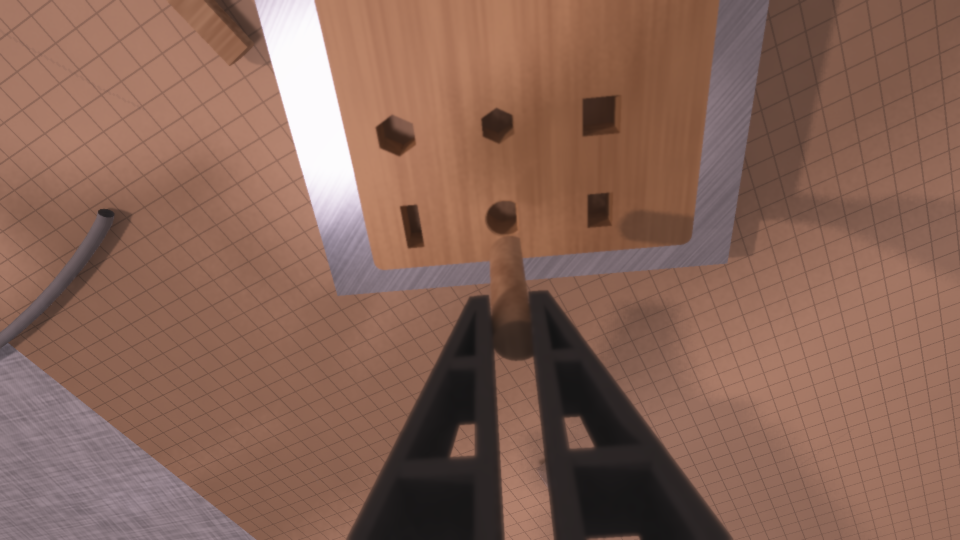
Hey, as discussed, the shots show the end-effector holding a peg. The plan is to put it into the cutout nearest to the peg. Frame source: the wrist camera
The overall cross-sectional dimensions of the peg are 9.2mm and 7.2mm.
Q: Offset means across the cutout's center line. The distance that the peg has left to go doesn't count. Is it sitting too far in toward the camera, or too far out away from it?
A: Too far in toward the camera
